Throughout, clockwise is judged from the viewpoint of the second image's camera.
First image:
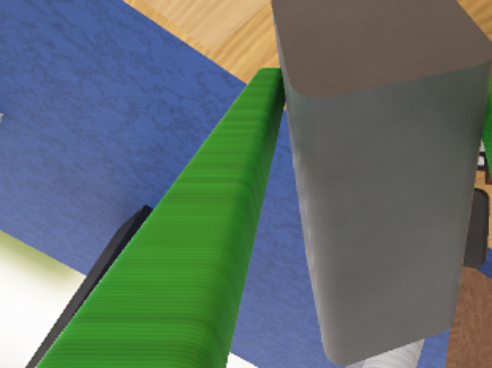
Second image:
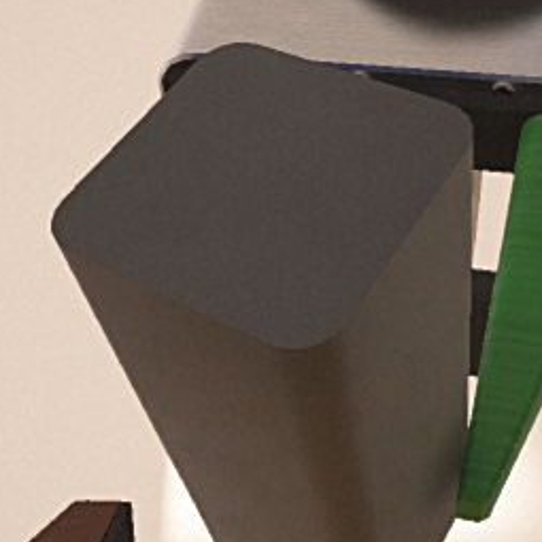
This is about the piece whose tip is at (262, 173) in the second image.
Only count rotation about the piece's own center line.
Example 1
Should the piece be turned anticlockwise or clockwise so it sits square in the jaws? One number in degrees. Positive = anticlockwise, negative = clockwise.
17

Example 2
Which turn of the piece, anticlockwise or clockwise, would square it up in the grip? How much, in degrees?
Anticlockwise, 17°
